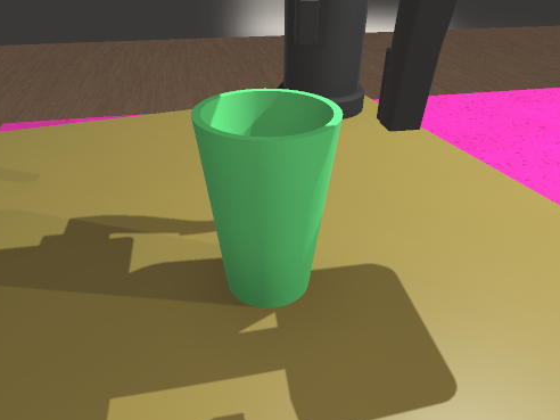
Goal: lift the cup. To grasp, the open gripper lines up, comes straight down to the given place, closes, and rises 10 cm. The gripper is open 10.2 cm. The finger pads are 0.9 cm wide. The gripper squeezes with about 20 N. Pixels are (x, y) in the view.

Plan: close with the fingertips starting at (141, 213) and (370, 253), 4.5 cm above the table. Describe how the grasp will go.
A finger catches its edge, and pushes it aside.
